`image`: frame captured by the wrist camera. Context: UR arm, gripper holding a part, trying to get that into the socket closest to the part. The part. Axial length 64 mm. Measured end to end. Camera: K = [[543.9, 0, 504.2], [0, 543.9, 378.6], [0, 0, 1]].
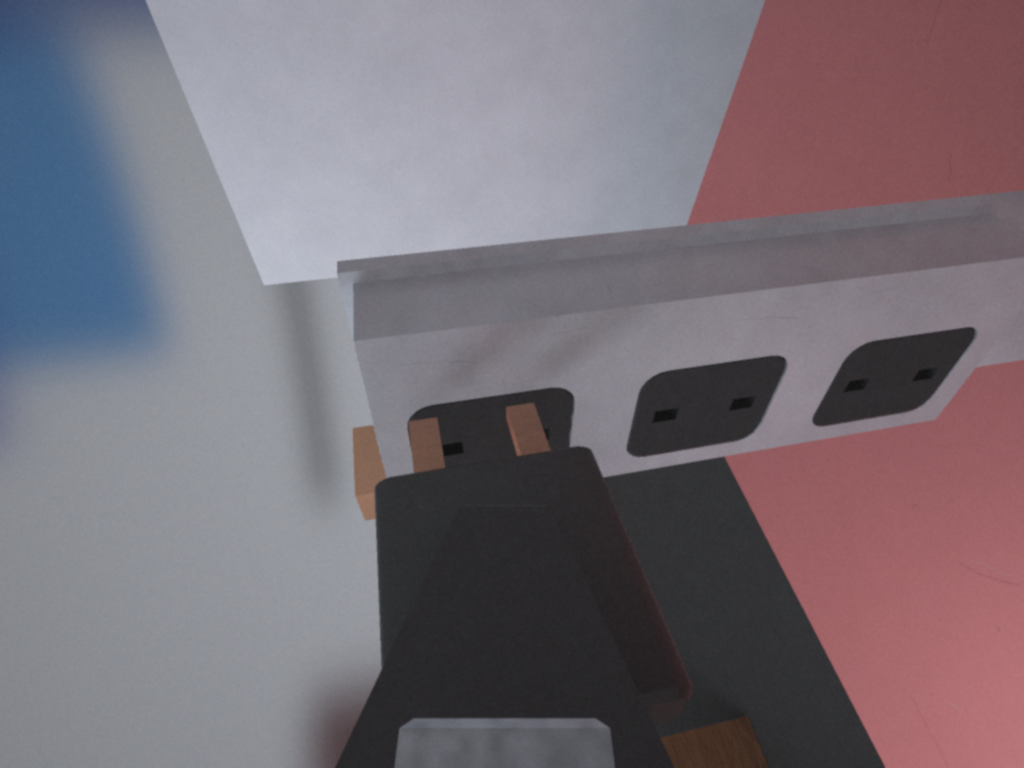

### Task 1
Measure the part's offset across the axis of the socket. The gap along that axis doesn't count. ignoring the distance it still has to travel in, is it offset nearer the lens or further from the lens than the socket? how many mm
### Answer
nearer the lens, 15 mm
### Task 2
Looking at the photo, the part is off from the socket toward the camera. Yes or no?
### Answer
Yes
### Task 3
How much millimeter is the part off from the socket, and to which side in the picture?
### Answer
4 mm to the left
